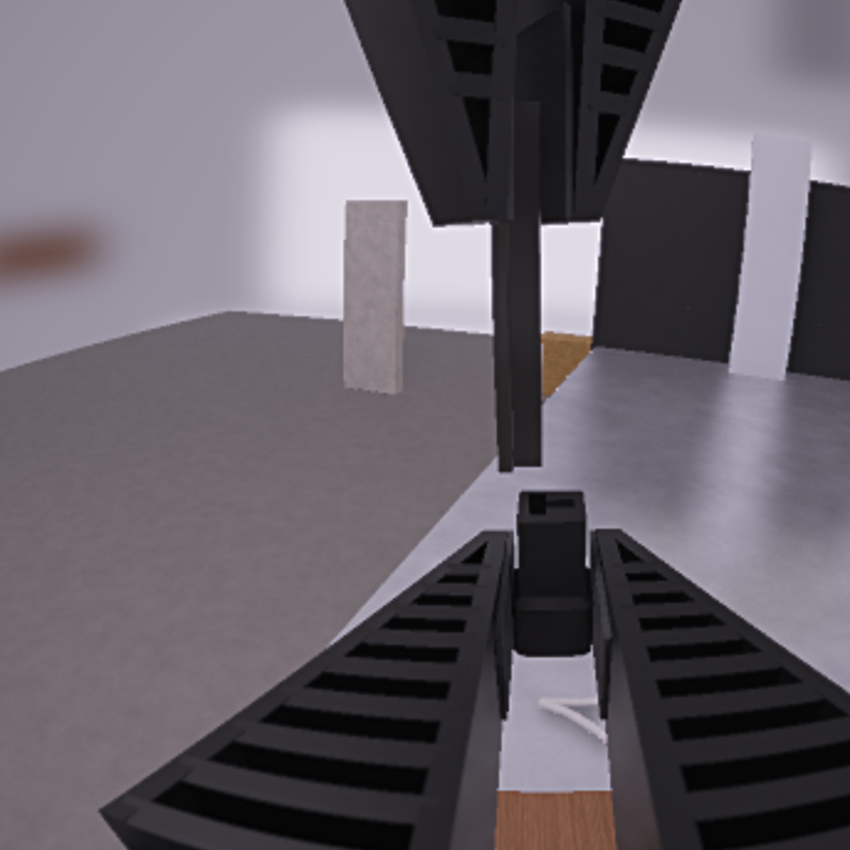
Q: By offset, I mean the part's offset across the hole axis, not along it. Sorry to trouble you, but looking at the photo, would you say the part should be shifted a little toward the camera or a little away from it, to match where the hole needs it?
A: toward
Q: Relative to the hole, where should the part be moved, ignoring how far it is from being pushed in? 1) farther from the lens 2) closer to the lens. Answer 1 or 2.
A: 2
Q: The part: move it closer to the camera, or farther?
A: Closer
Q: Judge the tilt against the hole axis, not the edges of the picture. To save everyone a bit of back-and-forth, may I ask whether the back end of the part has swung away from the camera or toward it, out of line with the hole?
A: Toward
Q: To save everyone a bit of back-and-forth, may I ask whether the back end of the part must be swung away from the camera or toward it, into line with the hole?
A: Away
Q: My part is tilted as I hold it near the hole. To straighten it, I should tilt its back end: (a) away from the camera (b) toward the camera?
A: a
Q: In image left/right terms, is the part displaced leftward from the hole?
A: Yes
